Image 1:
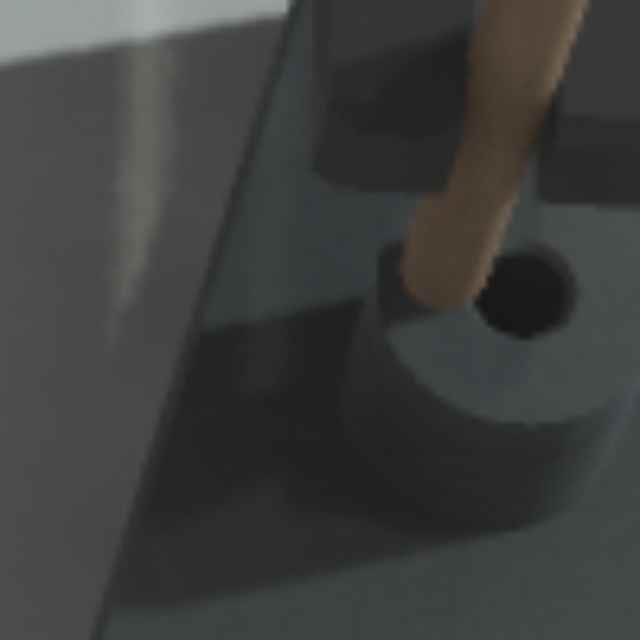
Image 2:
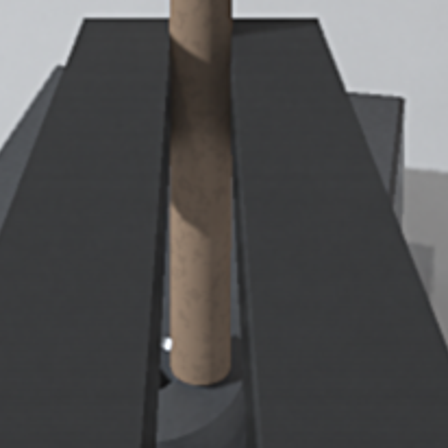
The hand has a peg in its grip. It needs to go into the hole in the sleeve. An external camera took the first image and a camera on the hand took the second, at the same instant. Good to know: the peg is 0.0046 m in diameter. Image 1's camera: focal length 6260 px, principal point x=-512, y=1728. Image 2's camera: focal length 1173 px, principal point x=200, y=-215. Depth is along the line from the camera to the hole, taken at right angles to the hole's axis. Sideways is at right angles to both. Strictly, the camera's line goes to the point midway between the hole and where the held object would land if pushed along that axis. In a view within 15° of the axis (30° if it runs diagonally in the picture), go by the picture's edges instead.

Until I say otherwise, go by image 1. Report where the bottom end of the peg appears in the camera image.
x=444, y=267
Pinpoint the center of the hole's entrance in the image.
x=521, y=290
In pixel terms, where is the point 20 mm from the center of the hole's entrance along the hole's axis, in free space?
x=592, y=100
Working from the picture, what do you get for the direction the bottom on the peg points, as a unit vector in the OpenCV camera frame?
[0.02, 0.14, 0.99]
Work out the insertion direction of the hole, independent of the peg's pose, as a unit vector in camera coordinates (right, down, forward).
[-0.01, 0.25, 0.97]
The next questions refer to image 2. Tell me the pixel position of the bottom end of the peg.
x=200, y=364
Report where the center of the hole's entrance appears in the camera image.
x=147, y=363
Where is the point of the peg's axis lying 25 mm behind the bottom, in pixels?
x=200, y=56
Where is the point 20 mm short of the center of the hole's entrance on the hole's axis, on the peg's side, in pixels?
x=135, y=136
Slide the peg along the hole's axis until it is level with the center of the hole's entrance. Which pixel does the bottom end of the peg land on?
x=200, y=369
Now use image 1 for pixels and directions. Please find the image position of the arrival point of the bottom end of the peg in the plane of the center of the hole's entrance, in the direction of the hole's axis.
x=442, y=271
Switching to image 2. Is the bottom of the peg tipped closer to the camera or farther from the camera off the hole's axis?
Closer
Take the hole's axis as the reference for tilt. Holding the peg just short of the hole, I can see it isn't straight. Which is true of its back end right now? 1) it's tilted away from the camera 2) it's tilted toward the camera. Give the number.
1
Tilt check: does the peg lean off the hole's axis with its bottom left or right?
Left
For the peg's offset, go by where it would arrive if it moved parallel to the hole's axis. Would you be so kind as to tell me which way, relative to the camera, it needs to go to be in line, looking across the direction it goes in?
Away from the camera
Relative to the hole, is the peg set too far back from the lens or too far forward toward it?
Too far forward toward the lens, 1.0 mm.
